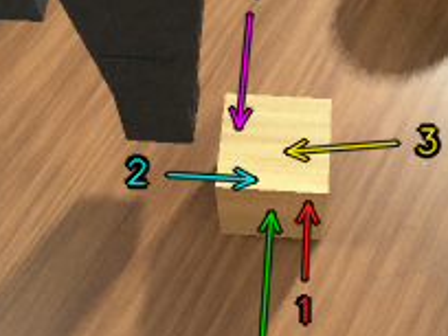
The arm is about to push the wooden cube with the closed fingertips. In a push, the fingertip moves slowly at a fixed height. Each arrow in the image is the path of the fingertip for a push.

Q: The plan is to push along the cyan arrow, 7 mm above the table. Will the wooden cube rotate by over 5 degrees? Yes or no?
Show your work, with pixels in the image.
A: The push goes from (167, 174) to (253, 179).
In the image, it goes mostly right.
The center of mass is at (274, 168). Projected to the push's height, it's at (274, 181).
The push's line passes through the center of mass.
Pushing right, through the center of mass, slides it with almost no turn.
Answer: No
